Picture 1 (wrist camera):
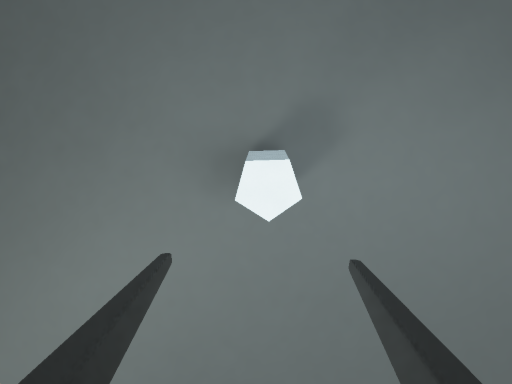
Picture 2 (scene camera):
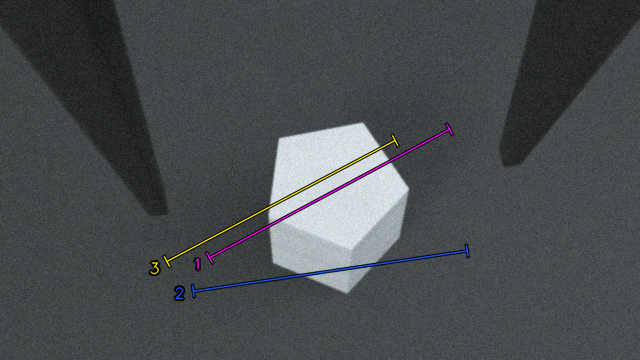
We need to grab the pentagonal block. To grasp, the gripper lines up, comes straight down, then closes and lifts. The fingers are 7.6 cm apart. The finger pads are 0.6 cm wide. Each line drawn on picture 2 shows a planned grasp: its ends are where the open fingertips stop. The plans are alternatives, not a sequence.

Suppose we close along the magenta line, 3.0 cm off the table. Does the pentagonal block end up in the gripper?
Yes

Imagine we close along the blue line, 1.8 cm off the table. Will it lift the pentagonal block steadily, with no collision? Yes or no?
No

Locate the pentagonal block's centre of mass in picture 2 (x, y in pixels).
(333, 207)
